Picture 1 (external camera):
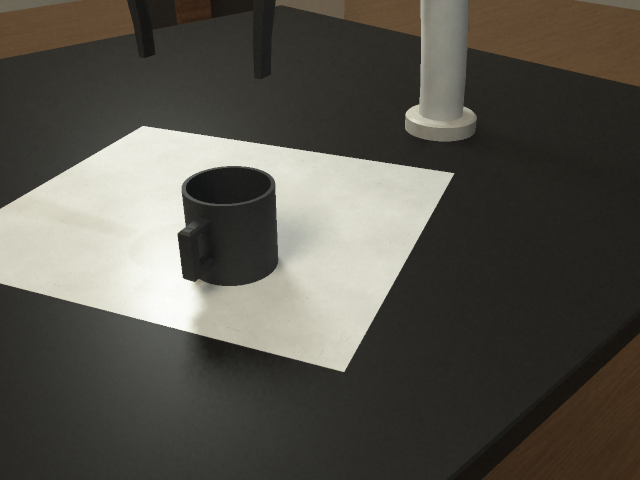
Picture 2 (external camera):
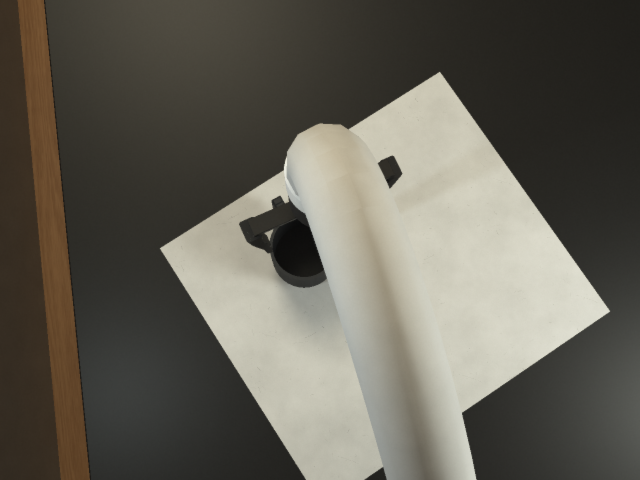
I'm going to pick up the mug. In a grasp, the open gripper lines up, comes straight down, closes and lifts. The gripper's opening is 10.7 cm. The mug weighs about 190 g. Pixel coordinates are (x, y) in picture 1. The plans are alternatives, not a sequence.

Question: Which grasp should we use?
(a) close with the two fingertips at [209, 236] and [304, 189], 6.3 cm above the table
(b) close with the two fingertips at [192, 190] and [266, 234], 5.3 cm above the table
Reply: (b)

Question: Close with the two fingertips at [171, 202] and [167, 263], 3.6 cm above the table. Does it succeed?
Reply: No

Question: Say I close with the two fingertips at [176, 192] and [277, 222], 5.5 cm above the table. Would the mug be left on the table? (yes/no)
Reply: no

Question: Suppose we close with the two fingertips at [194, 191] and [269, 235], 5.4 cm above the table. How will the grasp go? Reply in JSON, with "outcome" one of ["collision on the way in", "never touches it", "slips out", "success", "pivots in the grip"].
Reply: {"outcome": "success"}

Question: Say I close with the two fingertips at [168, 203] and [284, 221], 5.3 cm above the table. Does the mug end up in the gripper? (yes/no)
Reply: yes

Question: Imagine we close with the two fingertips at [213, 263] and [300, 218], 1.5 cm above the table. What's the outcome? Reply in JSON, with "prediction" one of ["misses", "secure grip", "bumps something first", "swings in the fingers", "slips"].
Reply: {"prediction": "bumps something first"}

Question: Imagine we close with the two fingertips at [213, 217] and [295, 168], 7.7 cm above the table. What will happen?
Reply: The fingers miss it, and close on air.

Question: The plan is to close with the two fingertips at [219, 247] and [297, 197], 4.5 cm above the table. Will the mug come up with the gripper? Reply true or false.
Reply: false

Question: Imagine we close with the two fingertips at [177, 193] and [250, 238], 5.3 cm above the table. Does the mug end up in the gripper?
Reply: Yes.

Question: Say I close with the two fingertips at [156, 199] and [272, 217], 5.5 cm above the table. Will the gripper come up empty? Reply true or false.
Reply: false
